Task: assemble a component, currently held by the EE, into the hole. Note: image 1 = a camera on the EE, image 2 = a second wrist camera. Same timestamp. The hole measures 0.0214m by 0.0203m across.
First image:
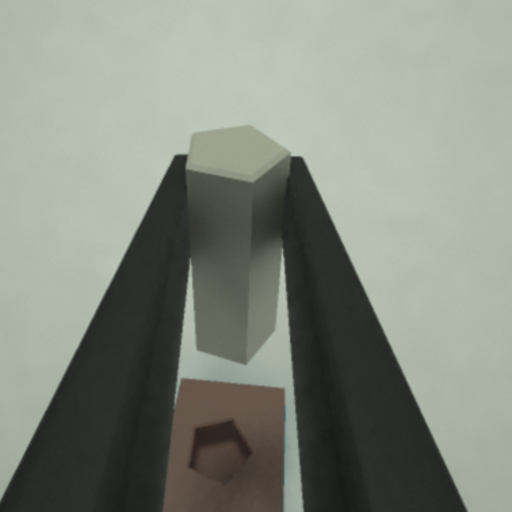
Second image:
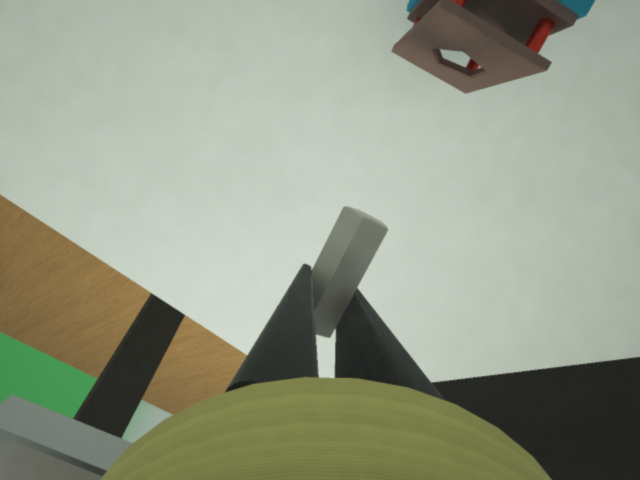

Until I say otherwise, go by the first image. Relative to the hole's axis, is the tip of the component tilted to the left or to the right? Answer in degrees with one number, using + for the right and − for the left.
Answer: 0

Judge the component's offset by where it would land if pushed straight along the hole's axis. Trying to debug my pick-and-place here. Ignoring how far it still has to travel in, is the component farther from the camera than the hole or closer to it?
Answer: Closer

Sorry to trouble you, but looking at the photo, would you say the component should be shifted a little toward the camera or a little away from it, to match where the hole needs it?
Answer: away

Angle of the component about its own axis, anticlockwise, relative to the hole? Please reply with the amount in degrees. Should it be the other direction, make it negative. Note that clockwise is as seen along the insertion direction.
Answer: 5

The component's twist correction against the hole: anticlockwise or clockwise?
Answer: The twist correction is clockwise.

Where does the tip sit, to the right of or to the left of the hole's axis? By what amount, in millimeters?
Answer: Right, 4.3 mm
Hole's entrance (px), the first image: (218, 448)
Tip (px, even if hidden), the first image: (232, 331)
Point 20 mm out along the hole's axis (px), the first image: (218, 416)
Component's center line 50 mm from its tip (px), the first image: (234, 165)
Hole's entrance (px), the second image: (457, 63)
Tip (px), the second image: (367, 216)
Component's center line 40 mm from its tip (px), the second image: (325, 297)
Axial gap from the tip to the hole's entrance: 67.3 mm
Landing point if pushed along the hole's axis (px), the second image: (451, 55)
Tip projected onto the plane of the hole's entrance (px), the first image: (231, 461)
